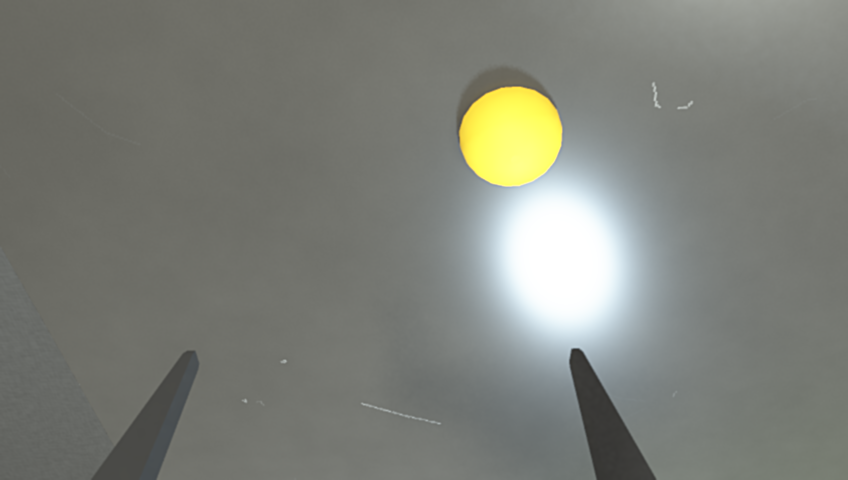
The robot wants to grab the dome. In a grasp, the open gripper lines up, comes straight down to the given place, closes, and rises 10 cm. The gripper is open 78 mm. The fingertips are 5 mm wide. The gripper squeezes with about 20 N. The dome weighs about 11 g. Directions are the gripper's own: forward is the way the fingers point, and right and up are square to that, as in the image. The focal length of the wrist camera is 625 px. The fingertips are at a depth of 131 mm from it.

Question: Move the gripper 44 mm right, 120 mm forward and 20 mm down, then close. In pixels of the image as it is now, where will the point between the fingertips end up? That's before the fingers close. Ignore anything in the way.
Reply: [517, 159]

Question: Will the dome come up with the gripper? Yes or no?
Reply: No
